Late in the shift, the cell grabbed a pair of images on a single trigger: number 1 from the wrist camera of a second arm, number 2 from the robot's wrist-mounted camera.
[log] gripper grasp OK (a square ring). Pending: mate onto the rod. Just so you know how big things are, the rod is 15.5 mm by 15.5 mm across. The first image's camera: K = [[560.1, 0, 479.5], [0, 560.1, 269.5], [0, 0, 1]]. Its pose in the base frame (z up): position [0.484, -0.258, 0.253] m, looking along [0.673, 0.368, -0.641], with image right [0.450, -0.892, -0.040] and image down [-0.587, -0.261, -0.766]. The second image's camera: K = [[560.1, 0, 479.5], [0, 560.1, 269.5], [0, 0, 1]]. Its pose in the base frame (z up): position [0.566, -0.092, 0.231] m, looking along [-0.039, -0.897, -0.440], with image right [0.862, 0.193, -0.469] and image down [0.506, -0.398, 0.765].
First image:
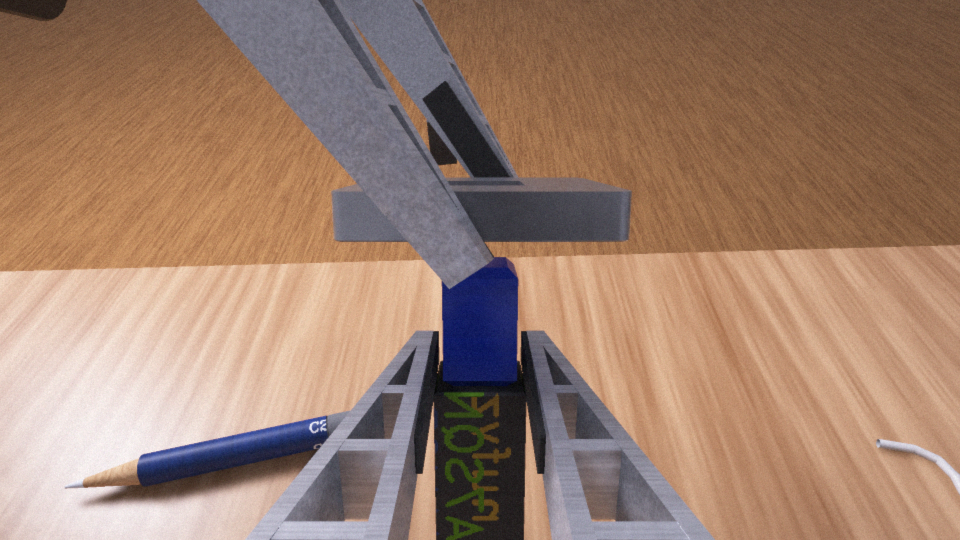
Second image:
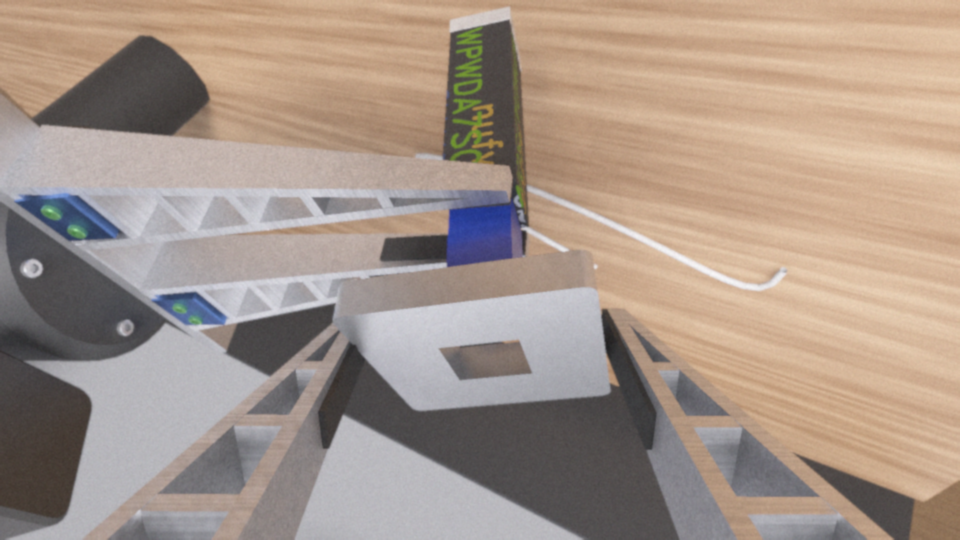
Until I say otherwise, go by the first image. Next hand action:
It's lined up and straight, so slide it straight on.

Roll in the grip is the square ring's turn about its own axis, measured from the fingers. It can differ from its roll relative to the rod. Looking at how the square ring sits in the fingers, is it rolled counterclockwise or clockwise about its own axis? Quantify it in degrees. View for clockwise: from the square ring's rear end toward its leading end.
13° counterclockwise
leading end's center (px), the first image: [481, 223]
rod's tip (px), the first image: [479, 261]
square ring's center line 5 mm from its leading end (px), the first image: [481, 199]
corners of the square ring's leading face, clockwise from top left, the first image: [330, 242], [382, 210], [579, 211], [632, 242]
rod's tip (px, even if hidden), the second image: [486, 295]
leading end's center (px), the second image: [487, 327]
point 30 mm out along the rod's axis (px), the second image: [486, 420]
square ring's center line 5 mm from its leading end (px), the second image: [487, 347]
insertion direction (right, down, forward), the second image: [0.01, -0.82, 0.57]
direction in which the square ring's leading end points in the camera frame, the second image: [0.00, -0.82, 0.57]
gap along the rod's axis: 8 mm
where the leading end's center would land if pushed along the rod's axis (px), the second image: [487, 296]
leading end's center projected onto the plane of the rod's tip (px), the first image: [481, 261]

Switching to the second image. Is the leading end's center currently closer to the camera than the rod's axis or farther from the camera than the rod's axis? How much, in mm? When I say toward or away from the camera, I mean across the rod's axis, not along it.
0 mm

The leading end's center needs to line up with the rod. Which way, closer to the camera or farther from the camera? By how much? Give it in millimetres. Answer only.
0 mm
